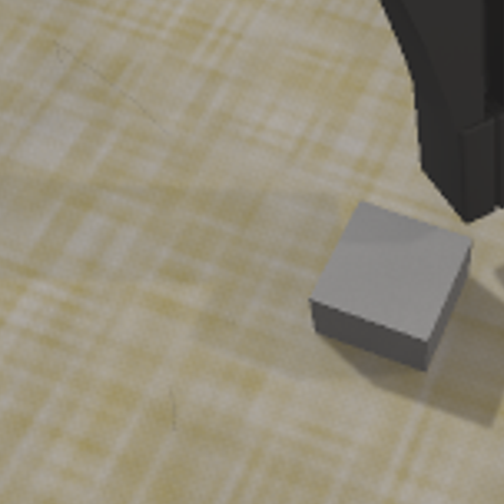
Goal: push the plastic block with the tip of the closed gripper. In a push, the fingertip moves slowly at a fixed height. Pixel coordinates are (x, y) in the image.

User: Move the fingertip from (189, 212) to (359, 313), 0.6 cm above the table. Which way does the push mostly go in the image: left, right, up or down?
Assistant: right

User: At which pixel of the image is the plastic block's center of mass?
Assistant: (392, 285)

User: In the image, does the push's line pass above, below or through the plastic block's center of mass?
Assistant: Below it

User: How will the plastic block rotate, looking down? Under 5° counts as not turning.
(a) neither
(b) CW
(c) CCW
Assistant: c
